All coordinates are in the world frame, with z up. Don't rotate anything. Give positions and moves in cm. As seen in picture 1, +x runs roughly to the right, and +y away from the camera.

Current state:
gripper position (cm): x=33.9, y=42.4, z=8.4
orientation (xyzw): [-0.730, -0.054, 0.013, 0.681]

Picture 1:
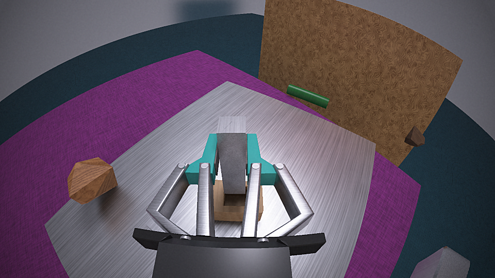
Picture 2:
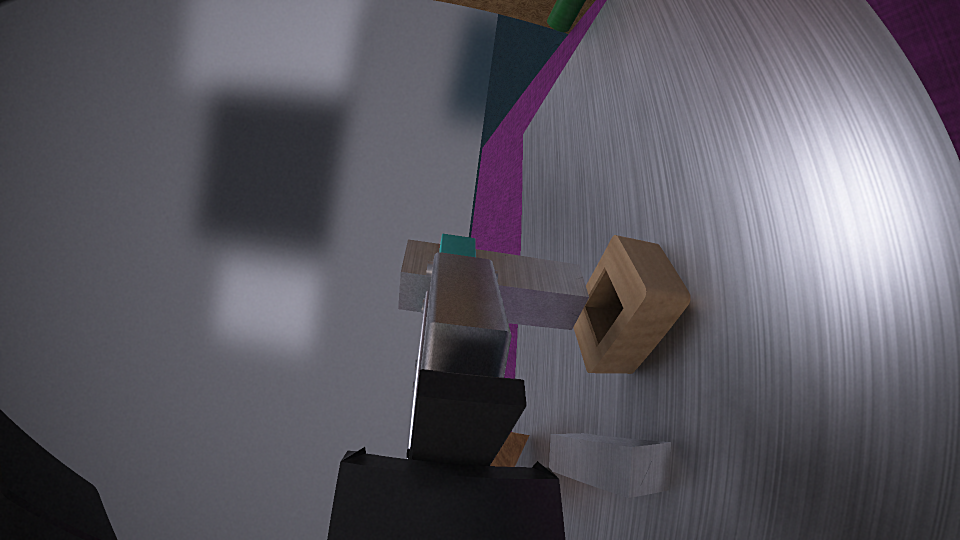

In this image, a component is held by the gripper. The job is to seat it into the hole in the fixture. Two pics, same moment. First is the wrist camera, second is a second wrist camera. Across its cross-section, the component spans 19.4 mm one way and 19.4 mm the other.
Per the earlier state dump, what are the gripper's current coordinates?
x=33.9, y=42.4, z=8.4
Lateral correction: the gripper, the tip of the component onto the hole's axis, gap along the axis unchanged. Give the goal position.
x=34.0, y=41.9, z=8.4
